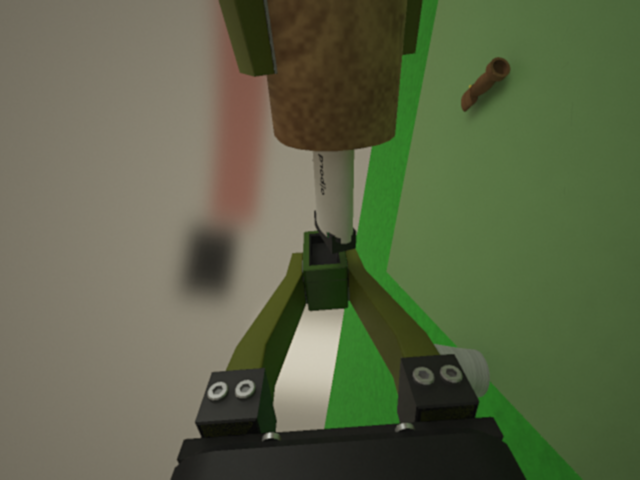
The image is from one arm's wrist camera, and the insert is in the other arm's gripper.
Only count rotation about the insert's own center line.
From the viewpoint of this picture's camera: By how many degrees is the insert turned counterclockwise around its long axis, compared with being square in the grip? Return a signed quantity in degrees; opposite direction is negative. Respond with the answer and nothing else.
-6.6
